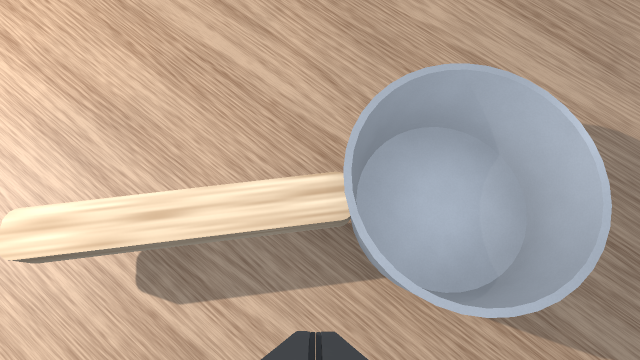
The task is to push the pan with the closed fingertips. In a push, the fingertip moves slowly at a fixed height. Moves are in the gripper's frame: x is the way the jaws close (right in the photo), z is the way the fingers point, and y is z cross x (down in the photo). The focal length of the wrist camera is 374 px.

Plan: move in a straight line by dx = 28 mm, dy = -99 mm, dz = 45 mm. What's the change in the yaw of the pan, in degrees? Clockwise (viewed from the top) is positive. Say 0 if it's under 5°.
44

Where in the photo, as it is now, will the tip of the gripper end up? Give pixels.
(375, 102)

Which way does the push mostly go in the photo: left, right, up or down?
up

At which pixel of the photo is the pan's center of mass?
(426, 198)

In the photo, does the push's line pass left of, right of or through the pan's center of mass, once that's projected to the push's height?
Left of it
